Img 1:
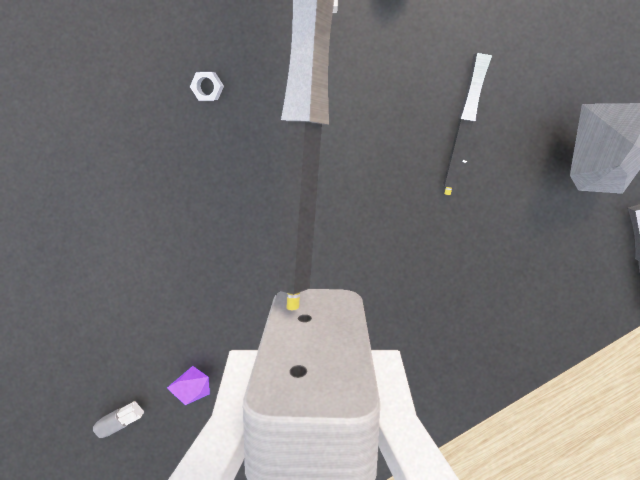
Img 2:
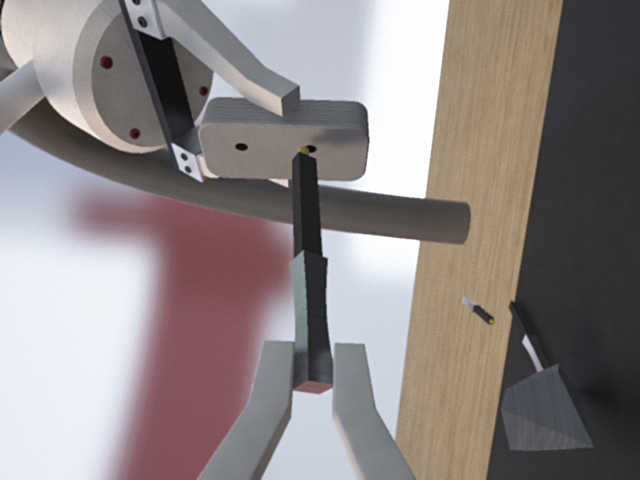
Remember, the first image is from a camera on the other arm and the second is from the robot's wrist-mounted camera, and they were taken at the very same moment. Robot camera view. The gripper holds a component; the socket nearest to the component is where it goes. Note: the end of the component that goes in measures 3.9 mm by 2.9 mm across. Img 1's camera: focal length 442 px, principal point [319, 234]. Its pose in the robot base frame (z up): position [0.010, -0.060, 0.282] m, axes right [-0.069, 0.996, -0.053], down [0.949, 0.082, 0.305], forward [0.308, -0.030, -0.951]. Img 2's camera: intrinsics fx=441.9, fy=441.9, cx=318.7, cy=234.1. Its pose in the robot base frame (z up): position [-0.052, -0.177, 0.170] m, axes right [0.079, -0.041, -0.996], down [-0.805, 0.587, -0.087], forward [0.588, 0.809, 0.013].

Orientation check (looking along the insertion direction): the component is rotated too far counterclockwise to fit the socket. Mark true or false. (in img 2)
False
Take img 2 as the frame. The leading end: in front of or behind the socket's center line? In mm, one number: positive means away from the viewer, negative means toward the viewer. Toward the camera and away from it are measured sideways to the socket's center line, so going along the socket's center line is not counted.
-2.8
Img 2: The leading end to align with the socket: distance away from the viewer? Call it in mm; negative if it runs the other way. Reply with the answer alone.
2.8
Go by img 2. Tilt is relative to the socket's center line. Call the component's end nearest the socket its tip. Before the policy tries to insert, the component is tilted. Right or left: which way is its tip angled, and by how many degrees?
Left, 5 degrees
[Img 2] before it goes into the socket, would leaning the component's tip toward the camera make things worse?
yes
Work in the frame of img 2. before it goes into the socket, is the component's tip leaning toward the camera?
yes
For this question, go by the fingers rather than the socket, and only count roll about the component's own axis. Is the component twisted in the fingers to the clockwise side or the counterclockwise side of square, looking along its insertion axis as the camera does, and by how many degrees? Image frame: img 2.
the clockwise side, 32 degrees
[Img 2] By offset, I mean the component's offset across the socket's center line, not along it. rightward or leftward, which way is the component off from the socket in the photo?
leftward
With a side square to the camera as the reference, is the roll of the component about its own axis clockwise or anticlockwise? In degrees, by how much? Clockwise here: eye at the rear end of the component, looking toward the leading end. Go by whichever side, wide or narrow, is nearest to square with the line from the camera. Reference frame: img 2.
Hard to tell from this view: probably between 41° clockwise and 13° clockwise. A closer look or another angle would help.
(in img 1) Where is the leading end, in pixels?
[292, 307]
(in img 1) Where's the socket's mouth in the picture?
[304, 318]
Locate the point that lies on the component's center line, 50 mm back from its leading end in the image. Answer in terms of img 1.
[306, 107]
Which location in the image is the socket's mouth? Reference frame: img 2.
[310, 149]
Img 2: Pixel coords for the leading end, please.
[303, 149]
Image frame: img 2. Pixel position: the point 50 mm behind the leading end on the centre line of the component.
[308, 271]
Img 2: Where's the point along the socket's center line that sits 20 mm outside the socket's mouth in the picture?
[307, 188]
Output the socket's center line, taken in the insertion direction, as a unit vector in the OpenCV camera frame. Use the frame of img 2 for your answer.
[0.03, -0.77, 0.63]
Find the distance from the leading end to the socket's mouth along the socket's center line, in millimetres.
3.9 mm
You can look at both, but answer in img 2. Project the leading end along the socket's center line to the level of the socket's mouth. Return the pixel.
[304, 142]
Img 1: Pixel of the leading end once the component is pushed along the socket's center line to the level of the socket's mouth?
[292, 321]
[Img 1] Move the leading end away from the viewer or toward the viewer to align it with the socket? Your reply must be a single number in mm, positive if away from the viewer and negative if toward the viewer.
2.0
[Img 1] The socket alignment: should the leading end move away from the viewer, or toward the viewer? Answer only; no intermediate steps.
Away
